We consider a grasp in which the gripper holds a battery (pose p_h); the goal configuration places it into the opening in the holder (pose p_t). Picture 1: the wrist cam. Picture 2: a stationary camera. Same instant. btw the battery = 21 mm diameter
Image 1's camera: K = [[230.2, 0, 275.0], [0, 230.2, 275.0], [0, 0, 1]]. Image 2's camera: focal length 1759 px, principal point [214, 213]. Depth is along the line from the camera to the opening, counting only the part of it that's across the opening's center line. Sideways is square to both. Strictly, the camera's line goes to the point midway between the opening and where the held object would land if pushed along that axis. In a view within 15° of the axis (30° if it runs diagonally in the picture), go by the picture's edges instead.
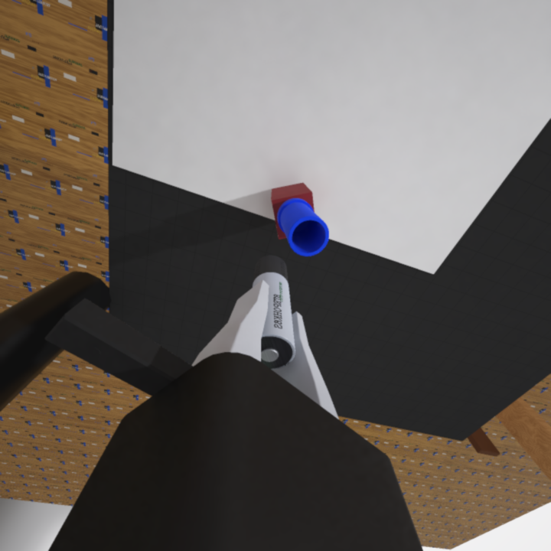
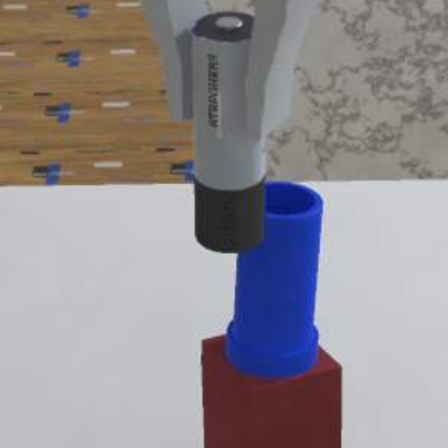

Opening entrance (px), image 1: [308, 237]
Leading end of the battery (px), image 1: [270, 269]
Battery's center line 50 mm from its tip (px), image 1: [270, 320]
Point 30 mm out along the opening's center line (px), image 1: [321, 254]
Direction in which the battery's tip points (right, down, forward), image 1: [-0.01, -0.51, 0.86]
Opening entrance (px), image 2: [281, 199]
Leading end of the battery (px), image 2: [229, 235]
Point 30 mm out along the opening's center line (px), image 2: [287, 112]
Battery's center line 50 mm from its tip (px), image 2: [228, 89]
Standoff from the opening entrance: 1.0 mm
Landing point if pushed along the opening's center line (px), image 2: [229, 238]
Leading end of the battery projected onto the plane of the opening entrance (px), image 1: [270, 268]
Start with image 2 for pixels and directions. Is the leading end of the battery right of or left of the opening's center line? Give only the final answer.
Left
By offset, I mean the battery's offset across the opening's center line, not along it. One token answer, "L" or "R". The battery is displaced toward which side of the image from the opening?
L
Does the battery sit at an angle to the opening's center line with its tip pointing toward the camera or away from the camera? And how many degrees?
Away, 5°
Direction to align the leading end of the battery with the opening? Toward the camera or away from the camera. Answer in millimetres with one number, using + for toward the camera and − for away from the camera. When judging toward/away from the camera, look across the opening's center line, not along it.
-28.4
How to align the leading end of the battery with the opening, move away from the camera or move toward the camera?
Away
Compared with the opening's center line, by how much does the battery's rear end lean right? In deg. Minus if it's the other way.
-3
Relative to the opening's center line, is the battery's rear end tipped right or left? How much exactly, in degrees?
Left, 3°
